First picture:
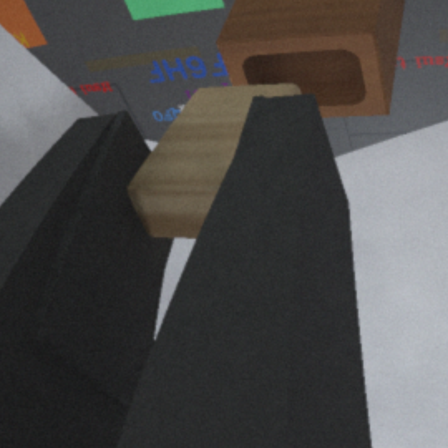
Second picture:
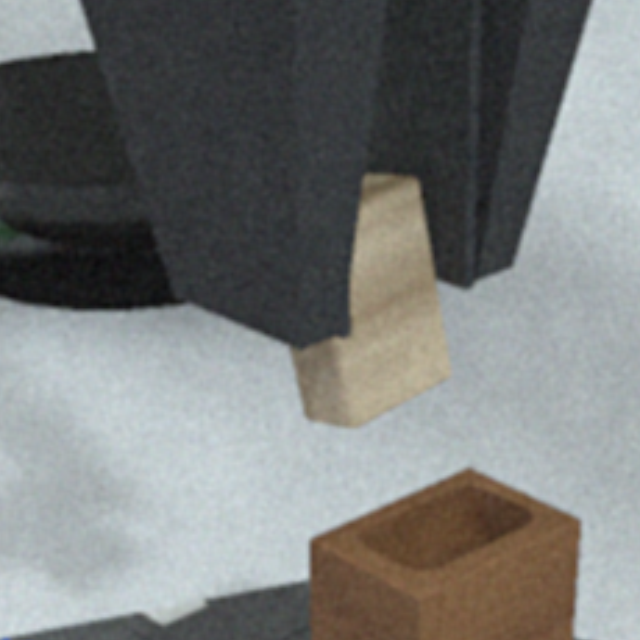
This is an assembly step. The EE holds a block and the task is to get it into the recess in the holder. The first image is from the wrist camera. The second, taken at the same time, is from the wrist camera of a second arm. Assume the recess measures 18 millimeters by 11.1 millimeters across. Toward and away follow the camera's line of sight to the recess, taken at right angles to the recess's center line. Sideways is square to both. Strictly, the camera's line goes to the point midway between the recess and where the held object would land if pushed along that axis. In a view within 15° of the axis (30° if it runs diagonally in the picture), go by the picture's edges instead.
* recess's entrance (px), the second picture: (446,526)
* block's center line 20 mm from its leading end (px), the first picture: (190,215)
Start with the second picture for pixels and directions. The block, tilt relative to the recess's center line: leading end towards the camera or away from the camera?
towards
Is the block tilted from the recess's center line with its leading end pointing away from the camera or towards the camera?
towards
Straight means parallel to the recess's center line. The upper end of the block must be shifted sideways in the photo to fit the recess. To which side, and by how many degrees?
Right, 11°
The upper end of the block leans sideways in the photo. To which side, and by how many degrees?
Left, 11°
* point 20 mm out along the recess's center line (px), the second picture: (450,343)
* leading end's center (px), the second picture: (379,398)
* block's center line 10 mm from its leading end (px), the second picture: (360,301)
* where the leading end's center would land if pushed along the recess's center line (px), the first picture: (274,46)
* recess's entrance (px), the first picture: (304,80)
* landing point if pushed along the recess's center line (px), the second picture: (380,513)
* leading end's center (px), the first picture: (252,109)
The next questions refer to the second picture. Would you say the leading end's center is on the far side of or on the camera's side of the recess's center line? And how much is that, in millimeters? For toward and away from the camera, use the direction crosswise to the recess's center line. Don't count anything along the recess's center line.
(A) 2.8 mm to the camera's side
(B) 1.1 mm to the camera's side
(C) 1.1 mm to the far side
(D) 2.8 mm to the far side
D
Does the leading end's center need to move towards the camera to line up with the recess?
yes
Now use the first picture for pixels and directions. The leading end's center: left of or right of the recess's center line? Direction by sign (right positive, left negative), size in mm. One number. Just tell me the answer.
-5.8
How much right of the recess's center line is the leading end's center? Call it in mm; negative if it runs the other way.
-5.8
